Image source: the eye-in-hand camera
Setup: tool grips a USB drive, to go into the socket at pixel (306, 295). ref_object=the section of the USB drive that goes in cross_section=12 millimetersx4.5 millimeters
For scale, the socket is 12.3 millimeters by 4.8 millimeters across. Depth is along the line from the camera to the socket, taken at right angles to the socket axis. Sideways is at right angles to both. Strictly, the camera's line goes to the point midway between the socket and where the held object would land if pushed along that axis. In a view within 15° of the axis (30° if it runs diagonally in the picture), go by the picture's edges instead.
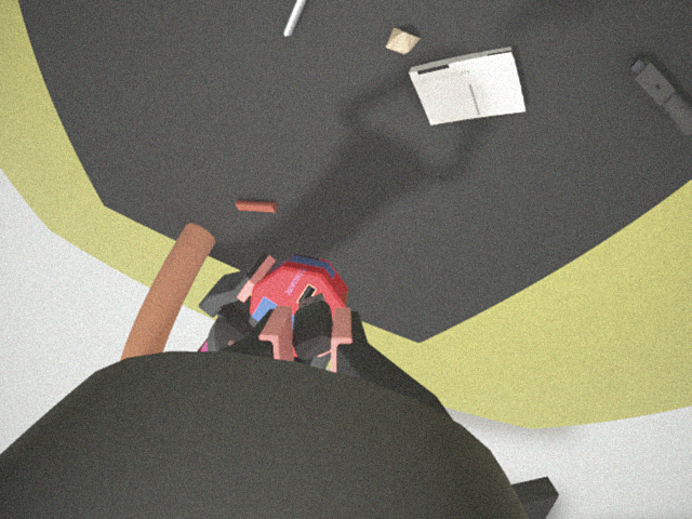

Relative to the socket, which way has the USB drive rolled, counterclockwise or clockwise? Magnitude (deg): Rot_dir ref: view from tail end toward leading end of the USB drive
clockwise, 35.2 degrees

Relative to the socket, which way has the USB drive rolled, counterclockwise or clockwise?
clockwise

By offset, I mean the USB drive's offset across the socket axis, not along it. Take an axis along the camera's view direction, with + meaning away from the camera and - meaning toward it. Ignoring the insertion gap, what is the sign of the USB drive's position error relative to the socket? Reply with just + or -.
-

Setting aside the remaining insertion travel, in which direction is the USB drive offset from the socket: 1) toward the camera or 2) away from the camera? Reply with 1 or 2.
1

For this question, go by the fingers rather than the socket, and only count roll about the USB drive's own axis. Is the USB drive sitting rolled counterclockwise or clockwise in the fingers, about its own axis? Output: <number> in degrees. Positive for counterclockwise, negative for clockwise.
22.7

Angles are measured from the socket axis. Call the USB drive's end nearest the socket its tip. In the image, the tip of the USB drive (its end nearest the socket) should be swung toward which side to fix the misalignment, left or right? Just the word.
right

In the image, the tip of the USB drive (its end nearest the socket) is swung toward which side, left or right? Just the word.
left

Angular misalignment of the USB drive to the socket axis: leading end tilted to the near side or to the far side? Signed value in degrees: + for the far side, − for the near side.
-0.9

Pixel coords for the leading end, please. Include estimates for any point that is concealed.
(312, 300)

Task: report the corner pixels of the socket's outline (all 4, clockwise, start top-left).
(308, 284), (316, 289), (304, 306), (297, 301)

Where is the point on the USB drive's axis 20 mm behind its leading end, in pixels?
(312, 321)

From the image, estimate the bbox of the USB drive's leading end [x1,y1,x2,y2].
[298, 291, 326, 309]

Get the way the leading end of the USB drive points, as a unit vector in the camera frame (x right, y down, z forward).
[-0.11, -0.31, 0.94]

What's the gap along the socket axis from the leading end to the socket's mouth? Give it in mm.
29 mm

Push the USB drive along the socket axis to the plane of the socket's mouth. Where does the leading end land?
(320, 282)

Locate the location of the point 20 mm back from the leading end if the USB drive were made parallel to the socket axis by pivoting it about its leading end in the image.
(304, 317)
